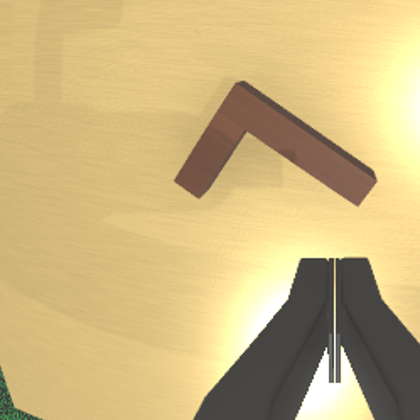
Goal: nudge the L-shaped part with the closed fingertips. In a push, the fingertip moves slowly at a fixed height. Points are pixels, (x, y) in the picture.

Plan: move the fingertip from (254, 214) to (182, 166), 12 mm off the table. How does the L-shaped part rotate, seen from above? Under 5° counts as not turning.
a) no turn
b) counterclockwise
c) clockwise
c
